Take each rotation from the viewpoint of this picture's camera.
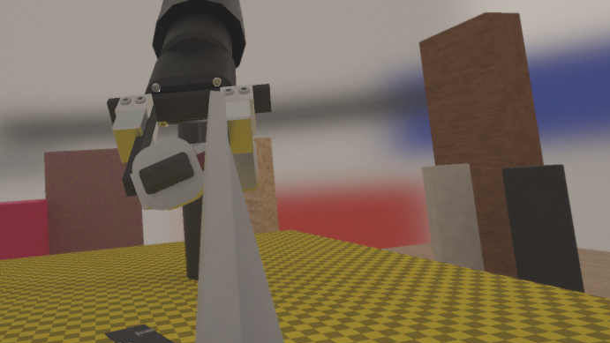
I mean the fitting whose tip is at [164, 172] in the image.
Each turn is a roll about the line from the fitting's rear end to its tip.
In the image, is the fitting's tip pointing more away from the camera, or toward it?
Toward

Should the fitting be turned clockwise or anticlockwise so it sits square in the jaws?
Clockwise

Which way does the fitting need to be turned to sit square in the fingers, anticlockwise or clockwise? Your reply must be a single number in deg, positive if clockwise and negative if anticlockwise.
19
